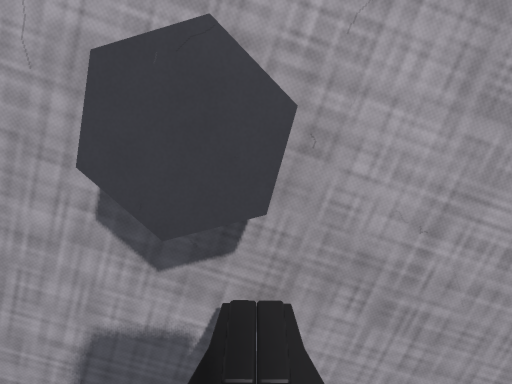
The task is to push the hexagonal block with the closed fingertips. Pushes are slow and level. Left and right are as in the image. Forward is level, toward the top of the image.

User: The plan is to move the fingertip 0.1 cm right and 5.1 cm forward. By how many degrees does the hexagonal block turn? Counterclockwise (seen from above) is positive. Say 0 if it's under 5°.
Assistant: 11
